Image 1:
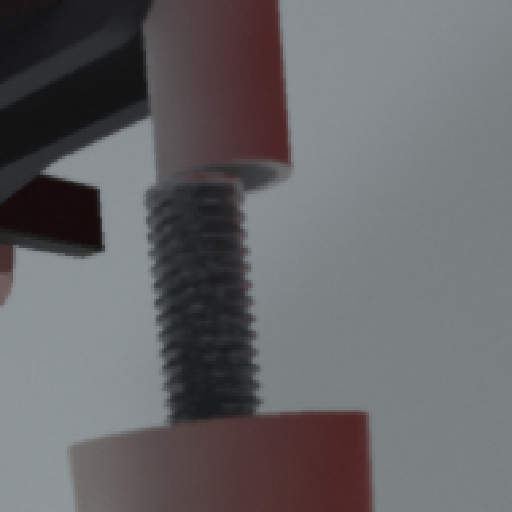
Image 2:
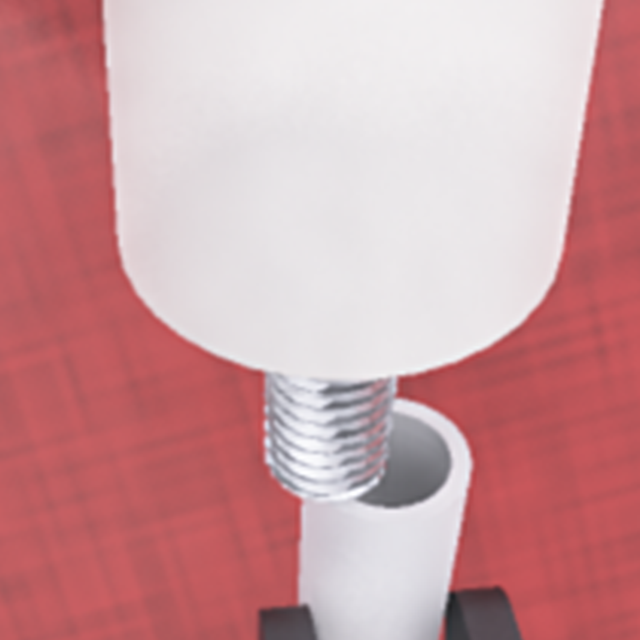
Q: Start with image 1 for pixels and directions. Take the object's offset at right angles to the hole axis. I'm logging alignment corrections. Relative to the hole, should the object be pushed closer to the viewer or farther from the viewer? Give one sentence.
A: It should be pushed farther from the viewer.
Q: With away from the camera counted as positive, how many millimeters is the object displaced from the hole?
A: -4 mm
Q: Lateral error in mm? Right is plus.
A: -3 mm
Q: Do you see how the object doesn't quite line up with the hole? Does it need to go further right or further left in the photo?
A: It needs to go further right.
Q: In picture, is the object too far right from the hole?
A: No
